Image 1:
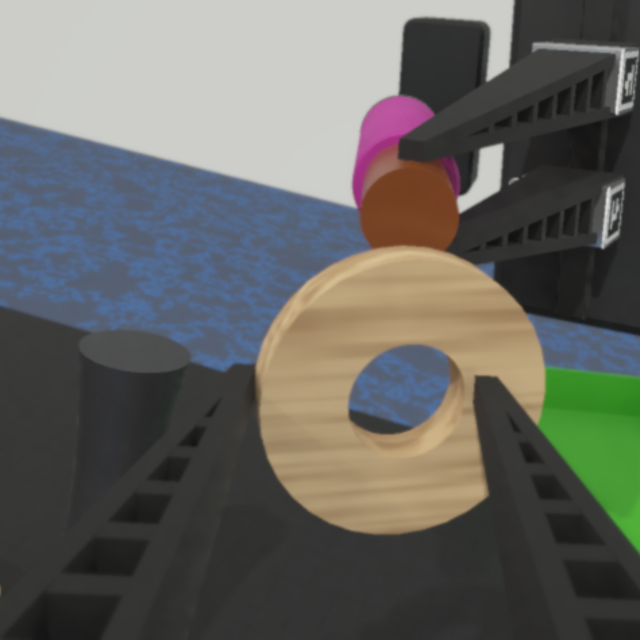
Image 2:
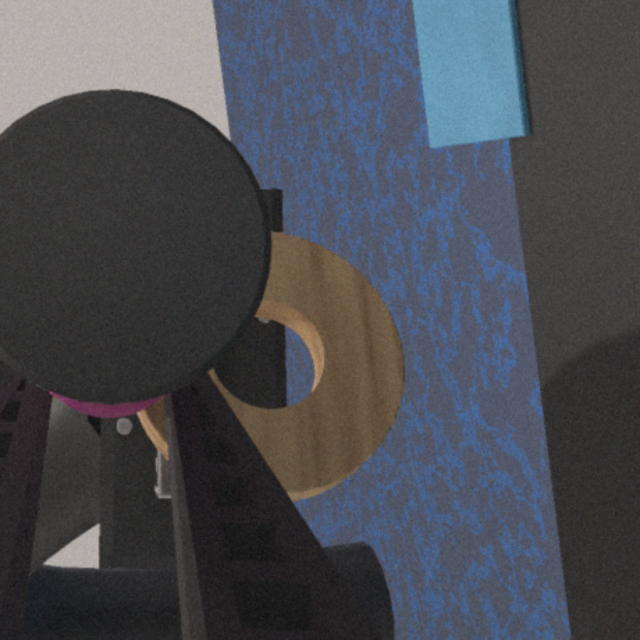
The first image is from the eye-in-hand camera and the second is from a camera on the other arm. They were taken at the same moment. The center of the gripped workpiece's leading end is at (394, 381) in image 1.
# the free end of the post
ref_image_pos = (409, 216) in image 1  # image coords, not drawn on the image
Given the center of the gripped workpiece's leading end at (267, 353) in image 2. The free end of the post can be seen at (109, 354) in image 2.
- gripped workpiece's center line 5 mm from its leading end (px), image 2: (263, 362)
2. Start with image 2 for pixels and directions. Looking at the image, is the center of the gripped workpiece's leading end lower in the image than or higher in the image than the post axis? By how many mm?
0.8 mm higher
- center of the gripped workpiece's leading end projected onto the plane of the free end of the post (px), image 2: (273, 350)
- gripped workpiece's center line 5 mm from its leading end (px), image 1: (402, 393)
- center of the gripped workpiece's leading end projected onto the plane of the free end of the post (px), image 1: (393, 367)
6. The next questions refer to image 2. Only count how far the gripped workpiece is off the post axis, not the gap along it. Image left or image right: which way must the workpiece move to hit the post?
Image left
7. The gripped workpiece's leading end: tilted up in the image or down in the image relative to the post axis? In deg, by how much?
15 degrees up
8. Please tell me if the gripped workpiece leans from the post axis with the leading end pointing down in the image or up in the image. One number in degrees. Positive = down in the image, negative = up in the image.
-15
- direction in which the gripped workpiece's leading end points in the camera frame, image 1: [-0.25, -0.25, 0.94]
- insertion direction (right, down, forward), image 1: [0.00, -0.24, 0.97]
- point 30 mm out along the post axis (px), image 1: (415, 264)
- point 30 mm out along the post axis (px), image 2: (109, 366)
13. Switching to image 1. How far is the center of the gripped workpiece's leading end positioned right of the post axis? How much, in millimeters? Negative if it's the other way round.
-4.3
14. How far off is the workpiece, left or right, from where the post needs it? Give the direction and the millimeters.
4.3 mm left
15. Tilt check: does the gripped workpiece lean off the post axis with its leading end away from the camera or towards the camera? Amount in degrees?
2 degrees towards
